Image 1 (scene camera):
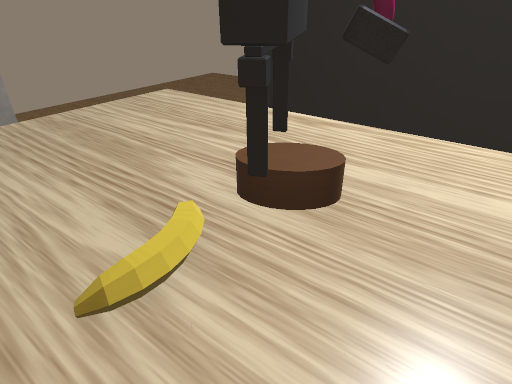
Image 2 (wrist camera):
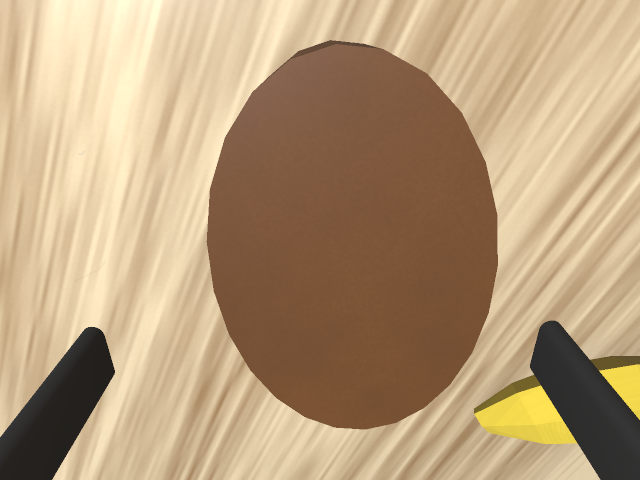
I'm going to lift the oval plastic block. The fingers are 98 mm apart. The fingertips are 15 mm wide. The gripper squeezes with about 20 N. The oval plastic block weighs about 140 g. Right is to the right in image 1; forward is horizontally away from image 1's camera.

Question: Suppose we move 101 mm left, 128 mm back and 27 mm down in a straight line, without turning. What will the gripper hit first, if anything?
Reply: The oval plastic block
